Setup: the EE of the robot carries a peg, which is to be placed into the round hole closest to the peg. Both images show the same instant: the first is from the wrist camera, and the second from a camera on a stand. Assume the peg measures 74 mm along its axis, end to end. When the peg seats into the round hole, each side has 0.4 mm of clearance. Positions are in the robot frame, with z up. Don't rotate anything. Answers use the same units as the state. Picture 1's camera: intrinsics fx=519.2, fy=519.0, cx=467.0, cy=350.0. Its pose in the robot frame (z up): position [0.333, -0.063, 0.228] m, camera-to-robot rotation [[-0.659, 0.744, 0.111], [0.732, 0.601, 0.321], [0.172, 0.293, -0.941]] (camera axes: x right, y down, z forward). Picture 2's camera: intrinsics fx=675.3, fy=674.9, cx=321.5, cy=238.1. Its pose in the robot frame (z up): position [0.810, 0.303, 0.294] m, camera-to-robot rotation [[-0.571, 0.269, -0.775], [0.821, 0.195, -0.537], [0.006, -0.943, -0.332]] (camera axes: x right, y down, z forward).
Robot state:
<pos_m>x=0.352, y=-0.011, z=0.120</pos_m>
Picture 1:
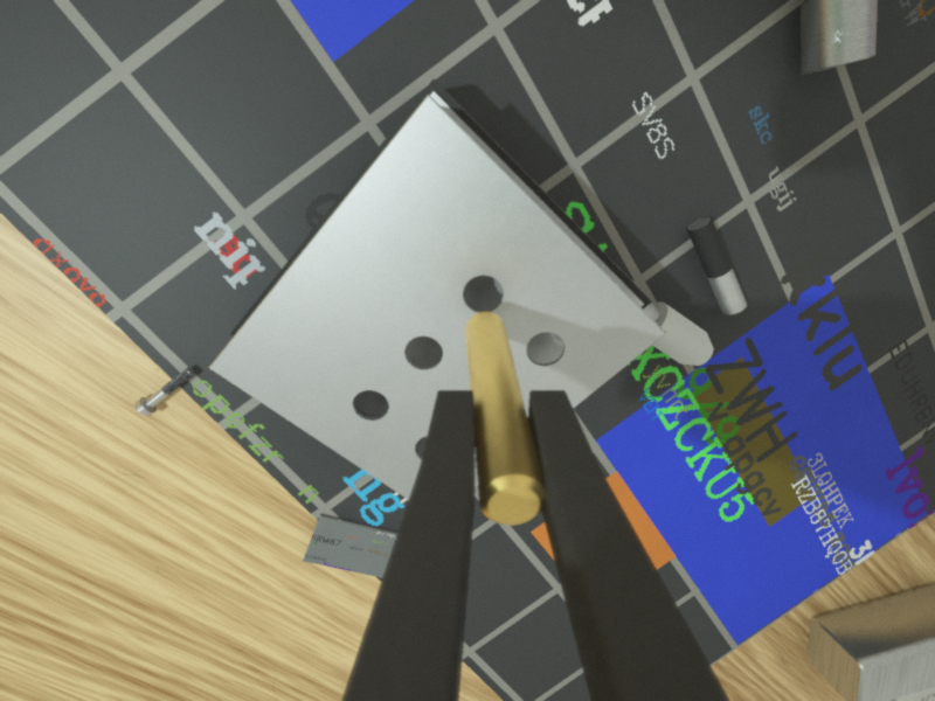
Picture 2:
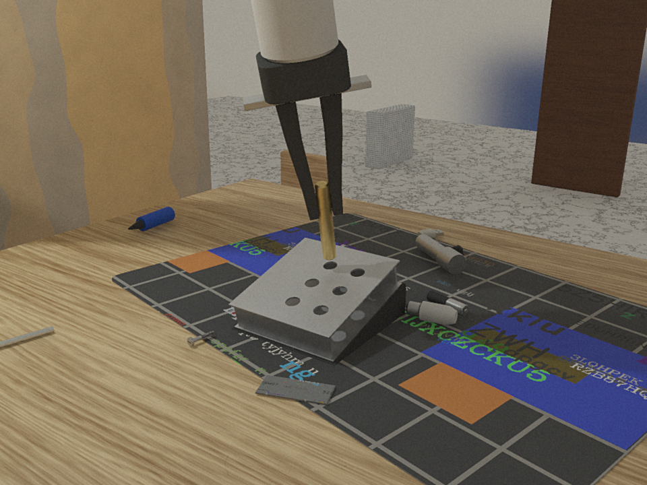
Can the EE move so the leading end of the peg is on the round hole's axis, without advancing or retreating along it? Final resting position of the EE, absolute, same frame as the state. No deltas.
x=0.348, y=-0.015, z=0.121
